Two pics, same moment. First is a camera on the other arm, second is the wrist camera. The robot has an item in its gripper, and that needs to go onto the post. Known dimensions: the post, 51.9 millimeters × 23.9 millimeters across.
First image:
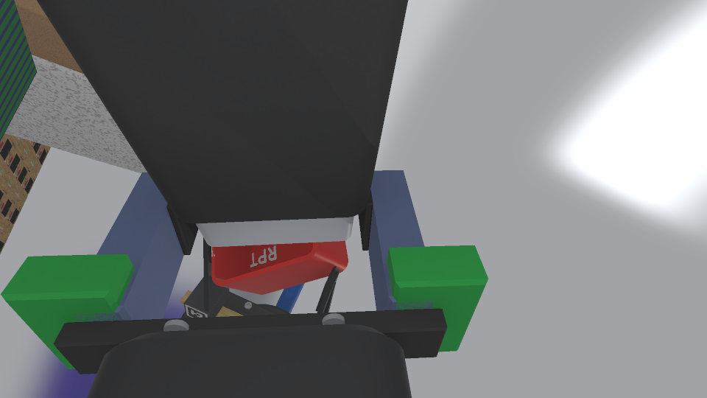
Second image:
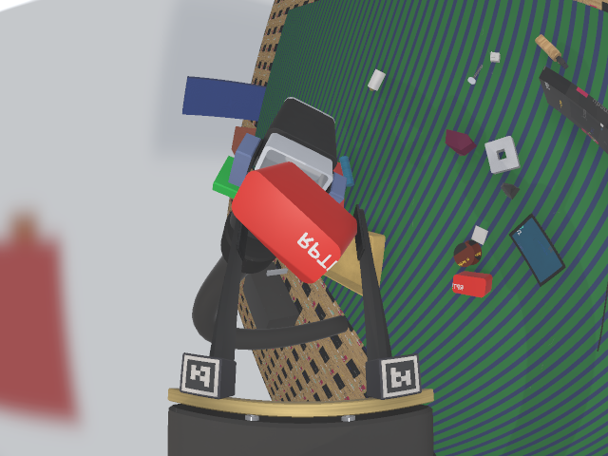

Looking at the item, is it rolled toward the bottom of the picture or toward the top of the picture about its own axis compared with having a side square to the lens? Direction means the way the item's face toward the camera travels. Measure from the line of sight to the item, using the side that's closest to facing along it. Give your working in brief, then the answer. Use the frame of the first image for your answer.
Across its leading end, its midline runs from [258, 214] to [262, 273]
Square to the camera, that would run from [273, 213] to [247, 272]
So it's rolled about 34° toward the top of the picture
So: Up

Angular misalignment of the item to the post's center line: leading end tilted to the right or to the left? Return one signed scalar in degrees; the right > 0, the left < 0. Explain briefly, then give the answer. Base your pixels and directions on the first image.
Leading end at [260, 242]
30 mm back along its center line: [294, 256]
If it were straight, that would be at [268, 267]
The difference has a component of 28.4 px to the right
At about 1.95 px/mm, that's 28.4 / 1.95 = 14.6 mm
Its back end leans asin(14.6 / 30) = 29° that way, so its leading end points to the left
So: -29

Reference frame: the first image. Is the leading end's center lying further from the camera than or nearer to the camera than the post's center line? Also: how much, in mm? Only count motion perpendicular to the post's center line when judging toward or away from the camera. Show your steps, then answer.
Leading end at [260, 242], post at [280, 214]
Gap along the axis ≈ 37.2 mm
Pushed straight on, it lands at [247, 200]
Its miss has a component of 21.6 px further from the camera
Scale that way ≈ 2.28 px/mm
Offset = 21.6 / 2.28 = 9.5 mm
So: Further, 9.5 mm
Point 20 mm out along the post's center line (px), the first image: [284, 238]
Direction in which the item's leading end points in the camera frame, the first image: [-0.39, -0.33, -0.86]
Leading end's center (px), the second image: [310, 208]
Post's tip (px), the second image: [293, 174]
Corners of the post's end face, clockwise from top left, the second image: [265, 144], [334, 177], [318, 201], [253, 171]
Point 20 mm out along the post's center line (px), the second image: [289, 190]
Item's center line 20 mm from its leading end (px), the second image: [293, 220]
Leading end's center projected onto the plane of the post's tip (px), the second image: [313, 174]
